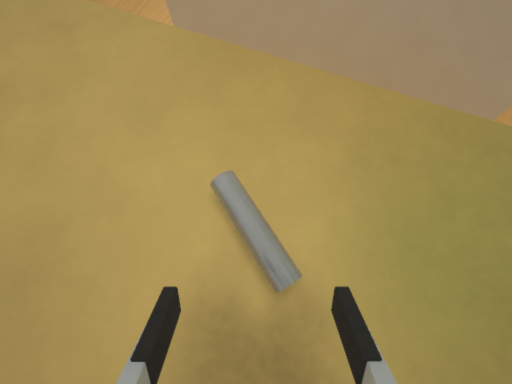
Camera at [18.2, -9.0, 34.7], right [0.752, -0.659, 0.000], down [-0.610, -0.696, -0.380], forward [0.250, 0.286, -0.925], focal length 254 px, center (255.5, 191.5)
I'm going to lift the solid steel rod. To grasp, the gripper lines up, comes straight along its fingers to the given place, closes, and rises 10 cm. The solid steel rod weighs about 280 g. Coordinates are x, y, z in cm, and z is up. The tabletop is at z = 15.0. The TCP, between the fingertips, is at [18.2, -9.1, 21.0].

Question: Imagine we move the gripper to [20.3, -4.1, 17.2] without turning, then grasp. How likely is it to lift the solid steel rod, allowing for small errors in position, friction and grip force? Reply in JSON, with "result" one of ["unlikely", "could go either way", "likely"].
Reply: {"result": "could go either way"}

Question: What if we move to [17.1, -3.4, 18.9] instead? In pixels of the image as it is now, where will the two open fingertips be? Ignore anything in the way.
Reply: [123, 236] and [244, 236]

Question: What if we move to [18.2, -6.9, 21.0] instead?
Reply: [155, 264] and [301, 264]
